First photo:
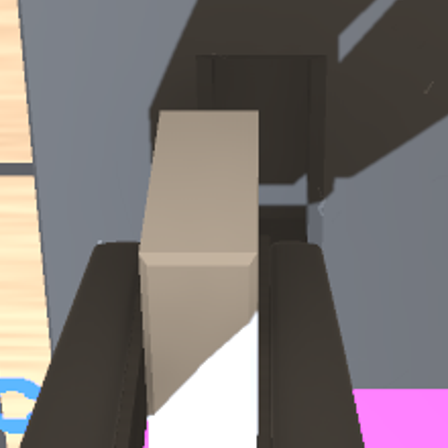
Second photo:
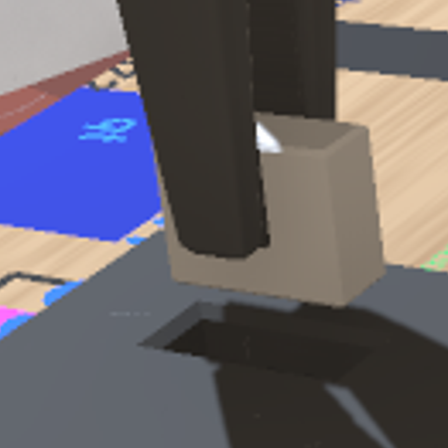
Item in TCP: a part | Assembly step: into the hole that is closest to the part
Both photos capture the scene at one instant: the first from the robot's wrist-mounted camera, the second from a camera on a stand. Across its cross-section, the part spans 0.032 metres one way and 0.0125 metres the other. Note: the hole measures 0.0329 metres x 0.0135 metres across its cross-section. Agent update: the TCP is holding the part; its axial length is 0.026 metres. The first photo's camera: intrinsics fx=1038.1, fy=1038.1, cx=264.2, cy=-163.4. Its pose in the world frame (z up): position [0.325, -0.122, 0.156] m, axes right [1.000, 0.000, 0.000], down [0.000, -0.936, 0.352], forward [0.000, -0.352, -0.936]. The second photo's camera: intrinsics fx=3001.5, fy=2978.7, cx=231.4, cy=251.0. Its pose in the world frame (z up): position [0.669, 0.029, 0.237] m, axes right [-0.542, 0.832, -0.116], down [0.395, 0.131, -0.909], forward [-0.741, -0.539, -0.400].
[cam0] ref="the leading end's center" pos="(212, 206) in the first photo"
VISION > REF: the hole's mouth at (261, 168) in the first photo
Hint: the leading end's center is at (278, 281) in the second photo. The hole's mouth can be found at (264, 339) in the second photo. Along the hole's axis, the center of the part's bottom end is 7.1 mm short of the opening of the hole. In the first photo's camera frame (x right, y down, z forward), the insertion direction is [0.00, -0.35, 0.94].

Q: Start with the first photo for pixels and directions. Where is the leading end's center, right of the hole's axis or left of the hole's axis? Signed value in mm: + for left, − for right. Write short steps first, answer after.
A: Leading end at (212, 206), hole at (261, 168)
Gap along the axis ≈ 7.1 mm
Pushed straight in, it lands at (214, 172)
Its miss has a component of 46.9 px left
Scale that way ≈ 7.13 px/mm
Offset = 46.9 / 7.13 = 6.6 mm
Final answer: 6.6

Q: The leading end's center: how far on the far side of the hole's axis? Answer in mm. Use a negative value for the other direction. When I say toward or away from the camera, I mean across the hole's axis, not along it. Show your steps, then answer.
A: The first photo: leading end at (212, 206), hole at (261, 168)
The second photo: leading end at (278, 281), hole at (264, 339)
Let g be the gap along the axis, d the offset away from the first photo's camera, and s the offset to the right in the first photo
s ≈ -6.6 mm
In the first photo it looks 4.9 mm out along the axis: 0.62 g + 0.78 d + 0.03 s = 4.9
In the second photo it looks 8.8 mm out along the axis: 0.9 g + 0.26 d - 0.34 s = 8.8
Solving: g = 7.0 mm, d = 1.0 mm
Final answer: 1.0

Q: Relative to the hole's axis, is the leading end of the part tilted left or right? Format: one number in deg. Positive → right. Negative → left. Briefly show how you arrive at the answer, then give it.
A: Leading end at (212, 206)
20 mm back along its center line: (204, 326)
If it were straight, that would be at (203, 324)
The difference has a component of 0.3 px right
At about 8.63 px/mm, that's 0.3 / 8.63 = 0.0 mm
Its back end leans asin(0.0 / 20) = 0° that way
Final answer: 0
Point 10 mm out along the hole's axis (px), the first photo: (261, 218)
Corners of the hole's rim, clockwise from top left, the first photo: (211, 67), (311, 67), (308, 261), (215, 261)
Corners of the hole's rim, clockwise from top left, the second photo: (153, 342), (201, 307), (377, 337), (331, 374)
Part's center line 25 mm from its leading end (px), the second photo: (259, 135)
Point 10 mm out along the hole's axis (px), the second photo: (257, 282)
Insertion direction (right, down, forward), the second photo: [0.12, 0.91, 0.40]
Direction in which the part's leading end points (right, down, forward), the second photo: [0.13, 0.91, 0.39]
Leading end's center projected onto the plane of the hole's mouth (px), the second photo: (283, 321)

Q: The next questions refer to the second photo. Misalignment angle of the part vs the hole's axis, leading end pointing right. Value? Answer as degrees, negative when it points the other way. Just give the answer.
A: 1
